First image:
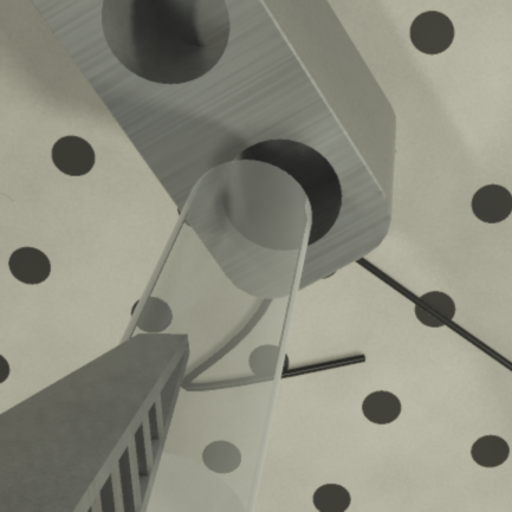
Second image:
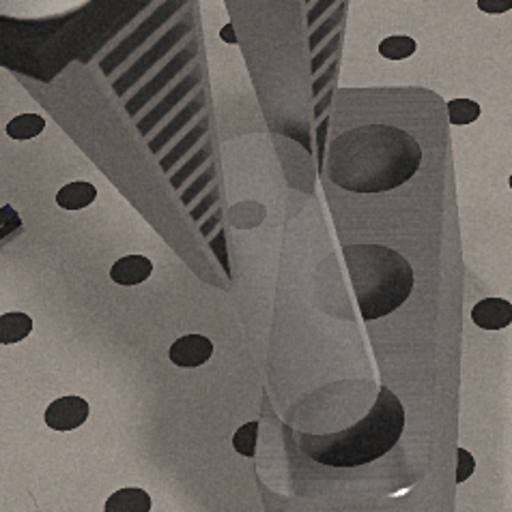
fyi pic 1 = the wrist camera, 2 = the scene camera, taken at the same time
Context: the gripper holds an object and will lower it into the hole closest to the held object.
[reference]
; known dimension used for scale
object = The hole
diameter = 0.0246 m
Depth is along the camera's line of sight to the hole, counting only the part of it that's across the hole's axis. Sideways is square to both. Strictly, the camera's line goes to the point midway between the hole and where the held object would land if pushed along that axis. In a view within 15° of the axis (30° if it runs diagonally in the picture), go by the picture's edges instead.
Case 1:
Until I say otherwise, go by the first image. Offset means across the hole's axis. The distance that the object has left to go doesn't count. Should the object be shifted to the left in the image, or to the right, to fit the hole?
It should be shifted to the right.
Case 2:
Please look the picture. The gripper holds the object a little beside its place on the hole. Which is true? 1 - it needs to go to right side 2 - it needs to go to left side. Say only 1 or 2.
1
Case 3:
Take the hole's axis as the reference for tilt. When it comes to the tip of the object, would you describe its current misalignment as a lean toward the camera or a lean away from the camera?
Toward
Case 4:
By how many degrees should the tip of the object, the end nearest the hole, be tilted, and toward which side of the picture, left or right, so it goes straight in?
3° to the right
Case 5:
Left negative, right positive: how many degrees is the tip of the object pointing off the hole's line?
-3°
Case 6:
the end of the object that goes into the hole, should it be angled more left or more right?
right
